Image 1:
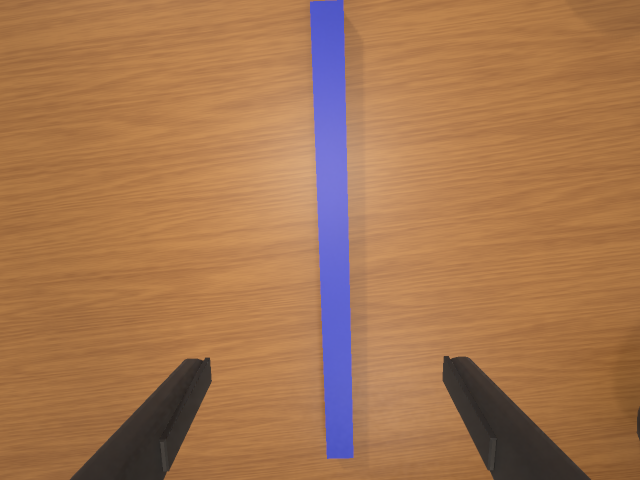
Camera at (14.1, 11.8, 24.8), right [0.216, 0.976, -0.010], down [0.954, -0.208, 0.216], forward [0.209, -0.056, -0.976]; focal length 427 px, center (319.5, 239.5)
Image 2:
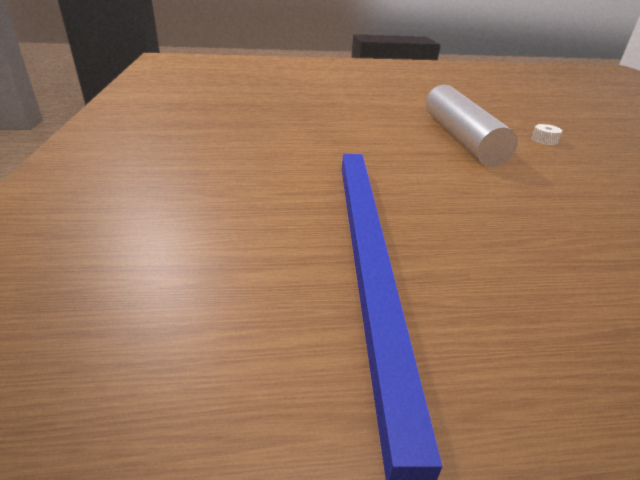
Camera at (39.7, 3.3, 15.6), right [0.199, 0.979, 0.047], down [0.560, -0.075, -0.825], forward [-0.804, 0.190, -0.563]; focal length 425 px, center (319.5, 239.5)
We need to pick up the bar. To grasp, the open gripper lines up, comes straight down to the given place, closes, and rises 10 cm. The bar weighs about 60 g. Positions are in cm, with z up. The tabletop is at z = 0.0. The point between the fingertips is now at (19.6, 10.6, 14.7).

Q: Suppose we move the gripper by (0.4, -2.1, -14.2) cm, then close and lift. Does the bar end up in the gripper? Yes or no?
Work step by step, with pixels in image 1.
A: Open fingertips: (241, 259) and (343, 258)
Their height above the table: 0.5 cm
Way in: a finger hits the bar at (346, 256).
Answer: No

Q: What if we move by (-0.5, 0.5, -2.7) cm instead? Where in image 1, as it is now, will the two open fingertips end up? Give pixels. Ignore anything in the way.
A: (244, 308) and (432, 306)

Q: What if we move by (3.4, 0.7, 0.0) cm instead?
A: (269, 473) and (488, 473)

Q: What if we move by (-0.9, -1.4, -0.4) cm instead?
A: (157, 342) and (382, 340)

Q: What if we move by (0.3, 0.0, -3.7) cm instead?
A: (241, 322) and (414, 320)

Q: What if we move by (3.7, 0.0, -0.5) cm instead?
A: (249, 472) and (457, 472)

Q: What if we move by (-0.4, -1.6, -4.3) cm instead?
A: (196, 305) and (364, 304)
